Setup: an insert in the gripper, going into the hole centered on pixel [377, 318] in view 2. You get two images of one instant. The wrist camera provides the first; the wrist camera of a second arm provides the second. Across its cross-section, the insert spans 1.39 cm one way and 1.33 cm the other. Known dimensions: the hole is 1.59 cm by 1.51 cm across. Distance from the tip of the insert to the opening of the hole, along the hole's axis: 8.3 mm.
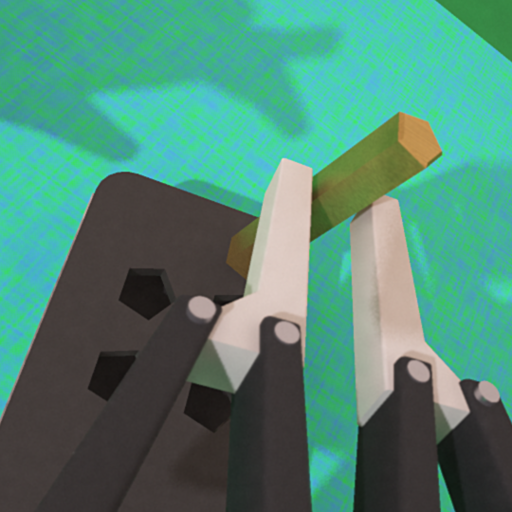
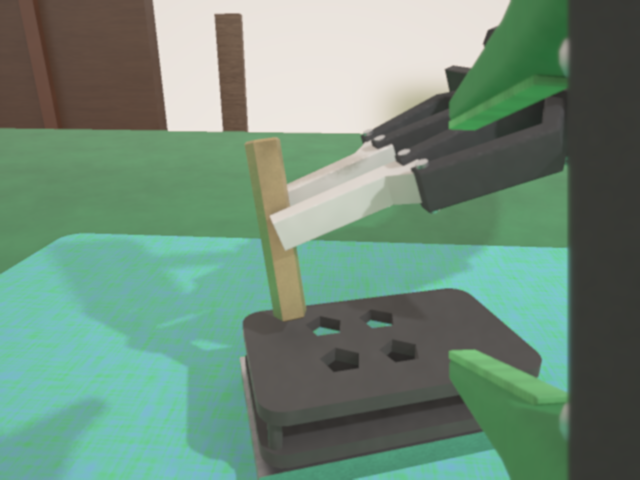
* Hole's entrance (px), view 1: (212, 401)
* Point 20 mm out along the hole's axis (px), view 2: (379, 277)
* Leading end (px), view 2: (291, 316)
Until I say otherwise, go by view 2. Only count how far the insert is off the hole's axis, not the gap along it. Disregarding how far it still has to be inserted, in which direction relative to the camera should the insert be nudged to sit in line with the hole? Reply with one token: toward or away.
away
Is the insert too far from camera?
No
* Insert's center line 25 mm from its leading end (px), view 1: (294, 224)
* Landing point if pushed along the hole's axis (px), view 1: (236, 268)
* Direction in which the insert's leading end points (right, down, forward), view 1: [-0.62, 0.42, 0.67]
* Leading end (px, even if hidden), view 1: (244, 259)
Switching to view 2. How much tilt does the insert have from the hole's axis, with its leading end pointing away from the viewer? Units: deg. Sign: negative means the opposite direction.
-10
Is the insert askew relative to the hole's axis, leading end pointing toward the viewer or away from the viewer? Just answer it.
Toward
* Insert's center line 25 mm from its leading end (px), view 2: (281, 258)
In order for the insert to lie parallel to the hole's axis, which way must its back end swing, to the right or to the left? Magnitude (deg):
9° right
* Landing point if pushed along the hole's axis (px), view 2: (291, 333)
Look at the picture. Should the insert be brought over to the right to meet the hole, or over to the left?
right
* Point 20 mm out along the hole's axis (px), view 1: (234, 386)
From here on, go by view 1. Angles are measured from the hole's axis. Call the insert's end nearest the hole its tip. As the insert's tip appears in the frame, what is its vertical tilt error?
Tip tilted down
